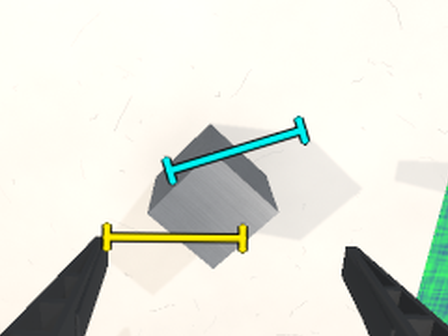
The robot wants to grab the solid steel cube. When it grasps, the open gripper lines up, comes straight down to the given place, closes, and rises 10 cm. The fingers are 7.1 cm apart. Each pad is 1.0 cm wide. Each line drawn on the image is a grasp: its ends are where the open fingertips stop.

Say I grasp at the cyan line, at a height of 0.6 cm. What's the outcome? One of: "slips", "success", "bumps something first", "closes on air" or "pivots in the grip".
bumps something first
